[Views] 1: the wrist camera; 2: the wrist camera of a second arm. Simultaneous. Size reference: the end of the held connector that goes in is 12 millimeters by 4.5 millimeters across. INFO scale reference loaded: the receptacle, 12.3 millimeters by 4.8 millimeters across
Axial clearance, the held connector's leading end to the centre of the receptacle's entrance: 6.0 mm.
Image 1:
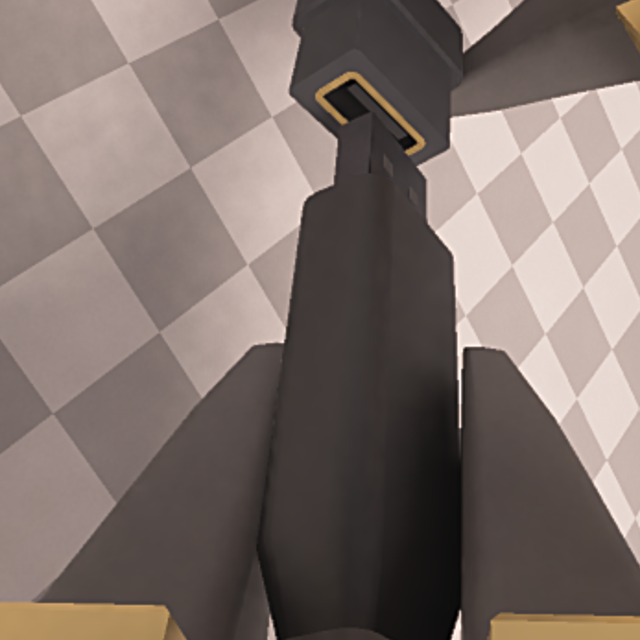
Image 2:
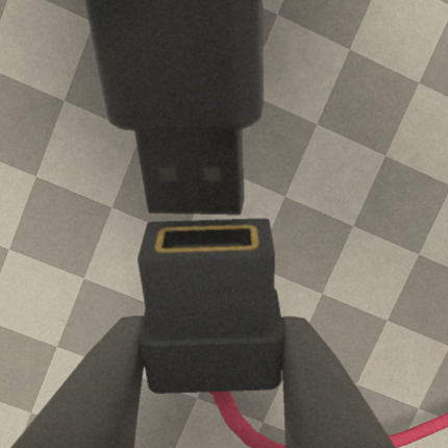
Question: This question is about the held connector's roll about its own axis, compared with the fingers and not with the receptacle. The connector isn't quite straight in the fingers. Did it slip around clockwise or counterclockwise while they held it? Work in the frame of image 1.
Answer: It slipped around counterclockwise, 29.4 degrees.
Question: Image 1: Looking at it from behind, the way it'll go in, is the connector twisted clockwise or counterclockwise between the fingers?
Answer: counterclockwise
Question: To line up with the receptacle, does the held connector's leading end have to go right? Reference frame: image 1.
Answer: no
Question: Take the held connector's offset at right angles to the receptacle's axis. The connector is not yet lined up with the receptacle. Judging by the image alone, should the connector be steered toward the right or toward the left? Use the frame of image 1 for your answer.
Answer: Toward the left
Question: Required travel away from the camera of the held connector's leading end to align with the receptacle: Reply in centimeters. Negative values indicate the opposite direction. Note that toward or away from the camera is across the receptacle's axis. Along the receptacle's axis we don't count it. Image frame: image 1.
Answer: 0.05
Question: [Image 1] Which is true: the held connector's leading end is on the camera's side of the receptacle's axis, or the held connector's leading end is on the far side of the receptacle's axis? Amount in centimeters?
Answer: camera's side, 0.05 cm
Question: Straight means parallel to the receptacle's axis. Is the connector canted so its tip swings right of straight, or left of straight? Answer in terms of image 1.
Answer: Left
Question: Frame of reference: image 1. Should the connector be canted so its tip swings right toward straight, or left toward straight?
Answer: Right
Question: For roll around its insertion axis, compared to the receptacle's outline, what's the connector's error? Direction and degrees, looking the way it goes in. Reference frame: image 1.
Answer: Clockwise 7.5°
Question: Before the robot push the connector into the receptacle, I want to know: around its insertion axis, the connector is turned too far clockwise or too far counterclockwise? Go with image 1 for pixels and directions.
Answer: Too far clockwise
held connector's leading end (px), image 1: (384, 153)
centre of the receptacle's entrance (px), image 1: (371, 120)
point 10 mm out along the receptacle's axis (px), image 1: (364, 179)
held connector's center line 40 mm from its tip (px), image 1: (369, 495)
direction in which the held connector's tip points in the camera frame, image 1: [-0.02, -0.71, 0.71]
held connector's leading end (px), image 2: (197, 206)
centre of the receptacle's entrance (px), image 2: (207, 238)
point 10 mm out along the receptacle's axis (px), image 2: (202, 171)
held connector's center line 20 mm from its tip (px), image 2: (180, 41)
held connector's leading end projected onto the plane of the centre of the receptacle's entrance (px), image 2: (200, 245)
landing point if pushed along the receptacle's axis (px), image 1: (387, 118)
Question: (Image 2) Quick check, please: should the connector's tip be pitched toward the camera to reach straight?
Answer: Yes
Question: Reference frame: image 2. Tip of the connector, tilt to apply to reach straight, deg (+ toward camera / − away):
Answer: 1.7°
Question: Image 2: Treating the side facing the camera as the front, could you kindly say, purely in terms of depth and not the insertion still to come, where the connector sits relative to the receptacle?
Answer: In front of it
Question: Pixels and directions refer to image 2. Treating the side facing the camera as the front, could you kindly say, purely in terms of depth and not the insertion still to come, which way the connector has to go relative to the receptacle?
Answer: Toward the back
